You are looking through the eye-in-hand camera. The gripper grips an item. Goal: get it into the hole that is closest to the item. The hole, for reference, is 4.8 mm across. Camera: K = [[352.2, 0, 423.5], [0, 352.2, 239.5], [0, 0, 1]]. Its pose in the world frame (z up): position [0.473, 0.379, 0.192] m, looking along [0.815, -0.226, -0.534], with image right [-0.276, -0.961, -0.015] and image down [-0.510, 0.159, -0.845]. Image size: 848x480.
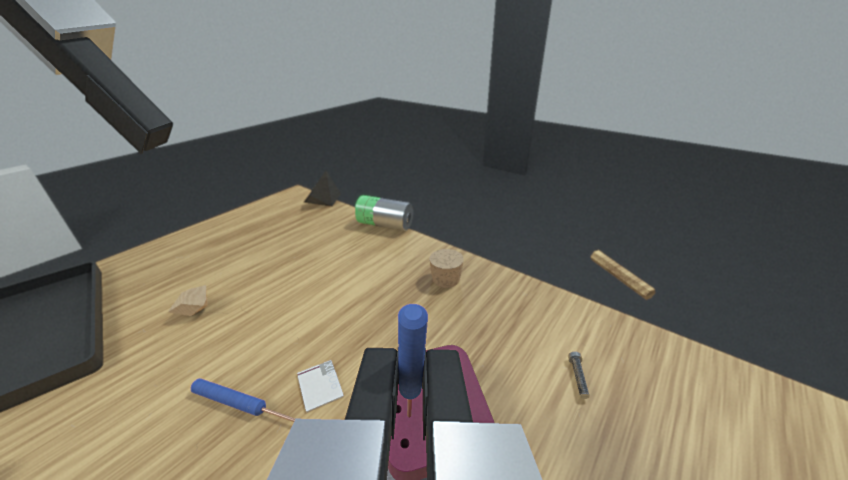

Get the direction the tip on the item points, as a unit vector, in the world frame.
[0.21, 0.00, -0.98]
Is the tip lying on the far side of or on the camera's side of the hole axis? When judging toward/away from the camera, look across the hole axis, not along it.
far side
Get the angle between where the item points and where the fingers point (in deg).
59
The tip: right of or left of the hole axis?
right
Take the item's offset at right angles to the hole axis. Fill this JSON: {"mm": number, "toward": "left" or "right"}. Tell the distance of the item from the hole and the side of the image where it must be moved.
{"mm": 1.8, "toward": "left"}
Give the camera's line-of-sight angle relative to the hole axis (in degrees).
16
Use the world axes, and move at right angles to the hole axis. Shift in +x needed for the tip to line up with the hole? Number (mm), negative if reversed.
-3.7
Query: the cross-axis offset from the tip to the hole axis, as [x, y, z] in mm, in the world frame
[-3.7, 2.9, -0.8]
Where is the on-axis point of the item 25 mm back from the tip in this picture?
(410, 395)
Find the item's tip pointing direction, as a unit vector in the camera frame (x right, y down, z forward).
[-0.04, 0.72, 0.69]
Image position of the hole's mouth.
(404, 443)
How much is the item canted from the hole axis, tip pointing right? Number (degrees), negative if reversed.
0
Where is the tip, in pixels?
(409, 417)
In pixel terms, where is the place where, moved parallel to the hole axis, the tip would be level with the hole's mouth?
(408, 434)
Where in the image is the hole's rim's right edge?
(409, 443)
